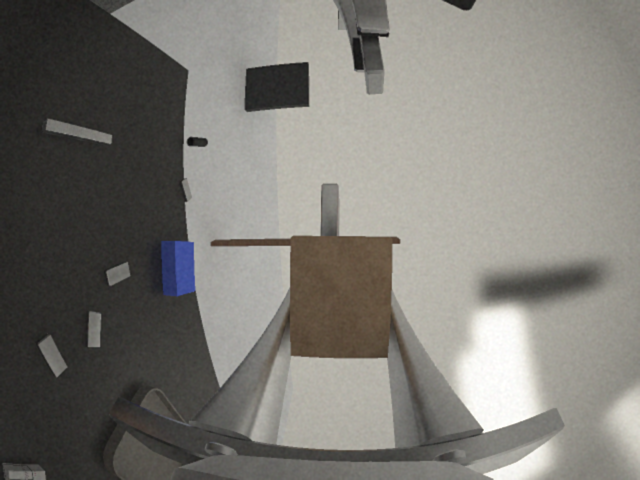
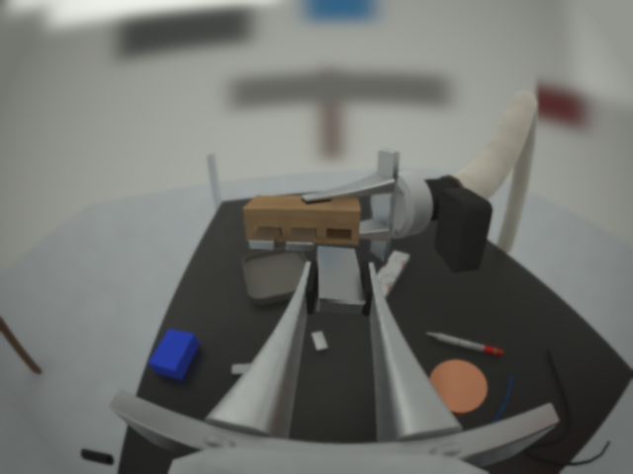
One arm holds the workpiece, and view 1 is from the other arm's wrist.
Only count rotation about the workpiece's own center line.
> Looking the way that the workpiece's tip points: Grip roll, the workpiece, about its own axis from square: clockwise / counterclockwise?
clockwise
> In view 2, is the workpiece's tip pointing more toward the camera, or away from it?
away
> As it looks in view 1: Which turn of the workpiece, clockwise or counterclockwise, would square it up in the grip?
clockwise
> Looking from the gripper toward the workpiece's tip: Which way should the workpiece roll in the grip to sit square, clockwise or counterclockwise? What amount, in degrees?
counterclockwise, 8 degrees
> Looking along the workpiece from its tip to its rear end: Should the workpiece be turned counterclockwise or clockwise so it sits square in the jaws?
clockwise
